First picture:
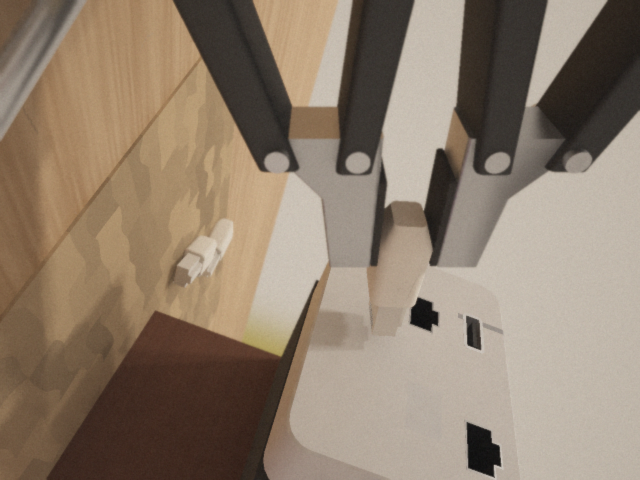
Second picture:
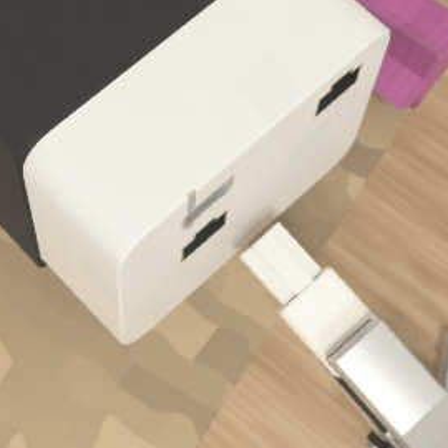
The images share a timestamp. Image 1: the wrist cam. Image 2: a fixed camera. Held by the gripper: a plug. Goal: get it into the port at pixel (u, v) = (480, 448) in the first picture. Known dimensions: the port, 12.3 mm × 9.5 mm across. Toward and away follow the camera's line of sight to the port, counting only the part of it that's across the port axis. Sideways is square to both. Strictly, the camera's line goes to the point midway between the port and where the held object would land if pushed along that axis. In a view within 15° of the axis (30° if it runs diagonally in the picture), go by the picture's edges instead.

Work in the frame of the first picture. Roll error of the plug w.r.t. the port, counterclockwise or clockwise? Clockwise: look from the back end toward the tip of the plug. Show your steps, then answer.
Across its tip, its midline runs from (366, 319) to (396, 320)
Matched to the port, that would run from (366, 316) to (396, 323)
So it's rolled about 13° counterclockwise
So: Counterclockwise

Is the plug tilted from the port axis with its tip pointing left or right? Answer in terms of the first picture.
Right

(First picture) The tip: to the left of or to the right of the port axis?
Left

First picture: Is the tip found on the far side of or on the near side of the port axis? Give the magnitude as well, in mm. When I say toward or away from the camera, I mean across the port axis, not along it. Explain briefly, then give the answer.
The first picture: tip at (381, 319), port at (480, 448)
The second picture: tip at (258, 239), port at (338, 90)
Let g be the gap along the axis, d the offset away from the first picture's camera, and s the offset to the right in the first picture
s ≈ -41.4 mm
In the first picture it looks -2.4 mm out along the axis: 0.64 g + 0.75 d + 0.19 s = -2.4
In the second picture it looks 9.5 mm out along the axis: 0.97 g - 0.21 d - 0.12 s = 9.5
Solving: g = 5.3 mm, d = 2.8 mm
So: 2.8 mm to the far side
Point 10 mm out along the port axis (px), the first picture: (501, 434)
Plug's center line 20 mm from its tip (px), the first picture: (393, 273)
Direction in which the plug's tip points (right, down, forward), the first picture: [-0.06, 0.73, 0.68]
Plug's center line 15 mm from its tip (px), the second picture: (302, 288)
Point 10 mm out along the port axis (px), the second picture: (372, 121)
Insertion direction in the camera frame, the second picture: [-0.68, -0.66, 0.31]
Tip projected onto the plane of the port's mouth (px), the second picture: (242, 224)
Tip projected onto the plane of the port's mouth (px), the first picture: (374, 329)

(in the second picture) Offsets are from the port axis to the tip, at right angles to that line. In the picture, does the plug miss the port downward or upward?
It misses downward in the picture.

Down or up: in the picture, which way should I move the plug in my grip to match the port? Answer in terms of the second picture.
up
